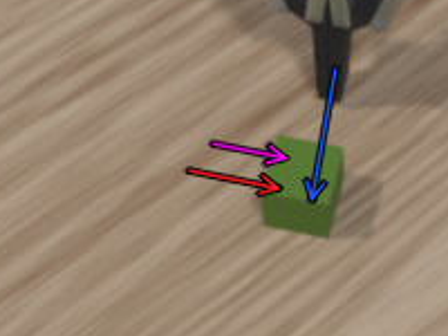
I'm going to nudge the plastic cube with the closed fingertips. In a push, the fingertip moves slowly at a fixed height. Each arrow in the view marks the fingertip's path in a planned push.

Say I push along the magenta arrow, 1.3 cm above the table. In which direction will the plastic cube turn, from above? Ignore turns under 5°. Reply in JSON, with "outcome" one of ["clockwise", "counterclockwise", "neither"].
{"outcome": "clockwise"}
